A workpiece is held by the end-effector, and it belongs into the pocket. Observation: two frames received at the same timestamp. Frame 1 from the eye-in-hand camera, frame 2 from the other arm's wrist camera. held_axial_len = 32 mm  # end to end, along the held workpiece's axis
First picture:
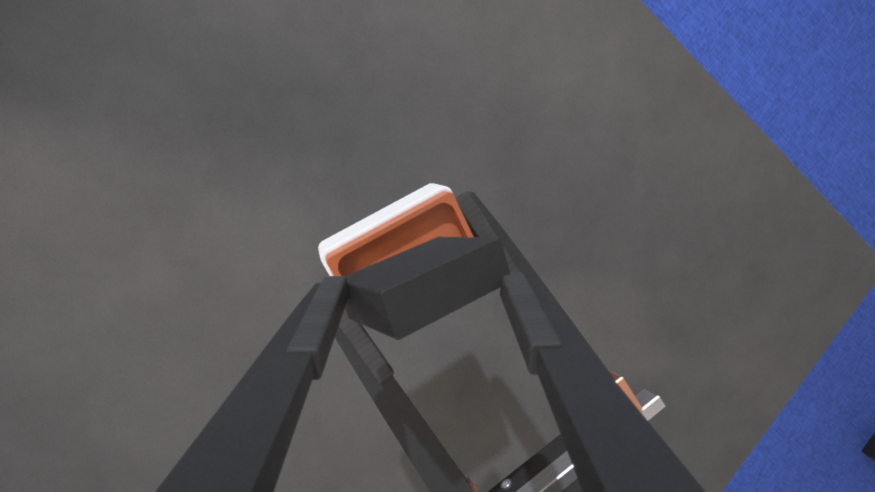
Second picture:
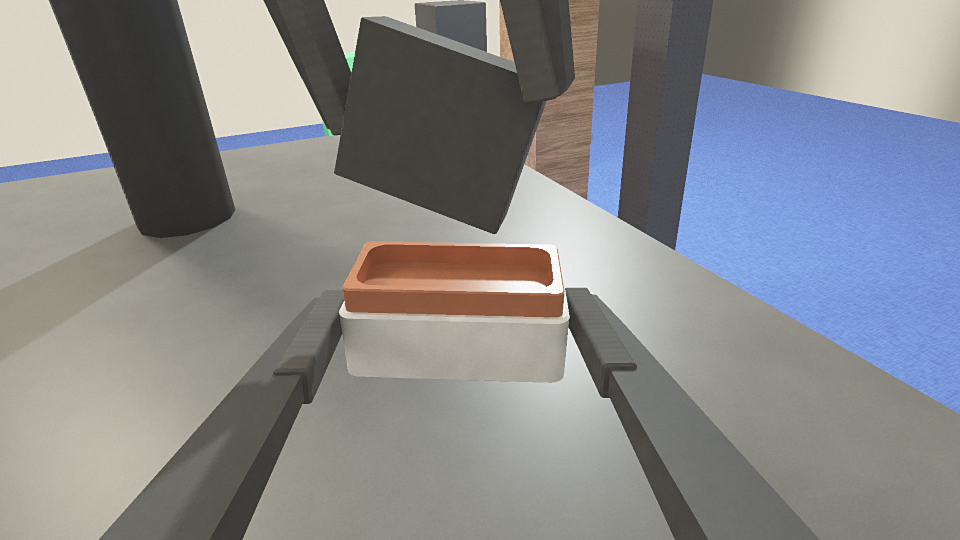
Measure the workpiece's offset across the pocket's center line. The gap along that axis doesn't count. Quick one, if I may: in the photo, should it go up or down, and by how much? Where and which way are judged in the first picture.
Up, 2.9 mm

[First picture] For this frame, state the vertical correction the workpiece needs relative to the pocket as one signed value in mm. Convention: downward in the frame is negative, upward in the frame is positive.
+2.9 mm

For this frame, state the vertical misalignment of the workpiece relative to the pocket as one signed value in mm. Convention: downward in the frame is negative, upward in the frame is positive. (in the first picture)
-2.9 mm

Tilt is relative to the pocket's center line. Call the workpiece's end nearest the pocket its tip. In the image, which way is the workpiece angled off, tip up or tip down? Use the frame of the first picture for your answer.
Tip down

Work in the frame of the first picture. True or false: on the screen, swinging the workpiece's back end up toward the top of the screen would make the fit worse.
True

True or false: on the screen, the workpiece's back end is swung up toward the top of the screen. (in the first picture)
True

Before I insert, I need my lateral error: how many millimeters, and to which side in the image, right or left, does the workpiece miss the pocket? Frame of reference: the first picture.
6.6 mm, left

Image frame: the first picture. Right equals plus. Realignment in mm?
6.6 mm

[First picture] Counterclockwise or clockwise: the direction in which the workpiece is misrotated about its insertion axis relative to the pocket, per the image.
clockwise

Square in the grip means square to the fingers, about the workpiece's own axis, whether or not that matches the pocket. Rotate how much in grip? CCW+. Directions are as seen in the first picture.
-19°

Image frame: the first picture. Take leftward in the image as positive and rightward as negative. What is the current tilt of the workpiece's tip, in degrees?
15°

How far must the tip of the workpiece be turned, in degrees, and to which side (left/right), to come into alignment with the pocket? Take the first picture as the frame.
15 degrees, right
